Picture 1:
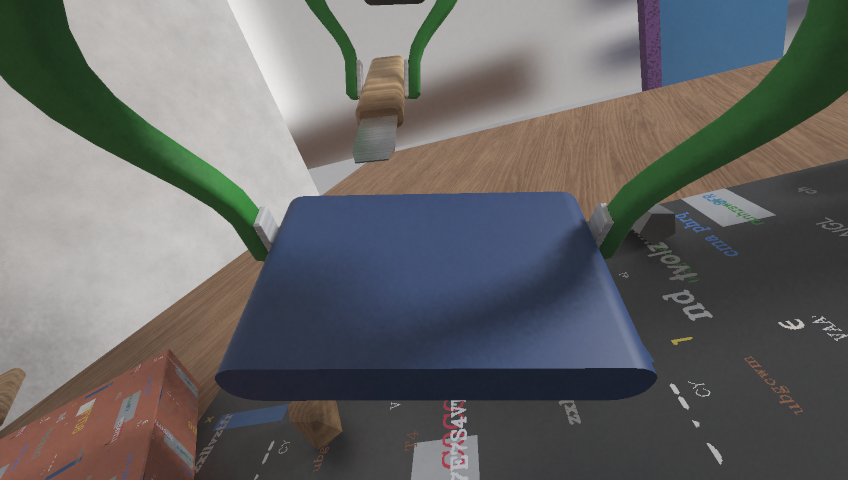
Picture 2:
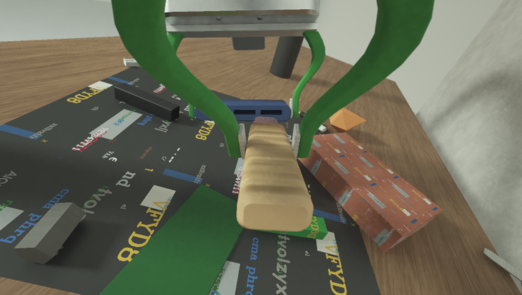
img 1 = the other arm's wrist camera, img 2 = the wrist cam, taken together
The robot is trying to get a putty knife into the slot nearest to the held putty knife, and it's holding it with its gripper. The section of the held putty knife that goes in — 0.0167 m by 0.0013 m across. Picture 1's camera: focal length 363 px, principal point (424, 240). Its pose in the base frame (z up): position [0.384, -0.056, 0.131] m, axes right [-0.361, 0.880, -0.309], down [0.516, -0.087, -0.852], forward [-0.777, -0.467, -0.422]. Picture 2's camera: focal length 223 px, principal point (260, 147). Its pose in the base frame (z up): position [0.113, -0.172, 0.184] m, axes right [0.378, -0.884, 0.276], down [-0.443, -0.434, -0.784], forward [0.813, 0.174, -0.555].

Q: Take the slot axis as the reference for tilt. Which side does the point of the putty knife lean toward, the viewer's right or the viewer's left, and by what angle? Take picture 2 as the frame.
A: The viewer's left, 2°

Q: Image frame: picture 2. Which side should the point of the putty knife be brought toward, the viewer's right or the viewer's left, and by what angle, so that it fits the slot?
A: The viewer's right, 2°

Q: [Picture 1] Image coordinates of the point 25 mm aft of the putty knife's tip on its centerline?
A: (376, 132)

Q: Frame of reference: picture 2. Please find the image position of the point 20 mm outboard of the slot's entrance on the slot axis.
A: (271, 115)

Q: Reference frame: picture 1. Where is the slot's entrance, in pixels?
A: (347, 210)

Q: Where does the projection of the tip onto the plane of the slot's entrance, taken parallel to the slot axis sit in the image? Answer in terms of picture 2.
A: (266, 112)

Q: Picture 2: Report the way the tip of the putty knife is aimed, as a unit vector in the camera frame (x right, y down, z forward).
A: [0.00, -0.35, 0.93]

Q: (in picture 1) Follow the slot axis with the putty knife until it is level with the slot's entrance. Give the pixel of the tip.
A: (361, 210)

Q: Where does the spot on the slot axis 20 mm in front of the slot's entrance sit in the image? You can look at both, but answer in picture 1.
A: (356, 174)

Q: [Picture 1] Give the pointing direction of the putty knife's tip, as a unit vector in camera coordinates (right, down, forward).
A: [0.02, 0.65, -0.76]

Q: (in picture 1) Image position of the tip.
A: (371, 161)

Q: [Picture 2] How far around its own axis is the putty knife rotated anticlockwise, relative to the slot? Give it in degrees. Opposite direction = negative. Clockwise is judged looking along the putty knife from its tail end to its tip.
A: -4

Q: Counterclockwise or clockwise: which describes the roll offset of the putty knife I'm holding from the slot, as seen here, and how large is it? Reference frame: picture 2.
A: Clockwise, 4°.

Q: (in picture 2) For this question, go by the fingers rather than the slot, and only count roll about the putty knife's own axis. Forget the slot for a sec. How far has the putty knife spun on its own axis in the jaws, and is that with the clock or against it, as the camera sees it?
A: 5 degrees with the clock

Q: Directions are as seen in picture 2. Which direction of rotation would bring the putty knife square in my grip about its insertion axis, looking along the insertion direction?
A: Counterclockwise

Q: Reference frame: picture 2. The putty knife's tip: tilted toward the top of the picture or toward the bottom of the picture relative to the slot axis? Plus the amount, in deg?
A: Up, 4°

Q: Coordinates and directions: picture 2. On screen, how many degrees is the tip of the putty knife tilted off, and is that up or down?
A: 4°, up

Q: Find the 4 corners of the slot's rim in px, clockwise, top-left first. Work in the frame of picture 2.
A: (260, 109), (282, 110), (281, 114), (260, 114)

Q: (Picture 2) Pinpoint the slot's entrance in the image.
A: (271, 112)

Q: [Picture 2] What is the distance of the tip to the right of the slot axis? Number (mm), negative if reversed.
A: -4.6

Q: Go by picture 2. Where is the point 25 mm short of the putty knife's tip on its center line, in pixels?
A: (266, 125)

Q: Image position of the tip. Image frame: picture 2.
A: (265, 117)

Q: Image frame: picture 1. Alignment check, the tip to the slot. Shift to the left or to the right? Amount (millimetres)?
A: Left, 4.3 mm

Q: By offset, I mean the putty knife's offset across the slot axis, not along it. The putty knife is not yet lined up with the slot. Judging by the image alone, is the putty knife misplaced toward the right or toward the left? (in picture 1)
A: Toward the right
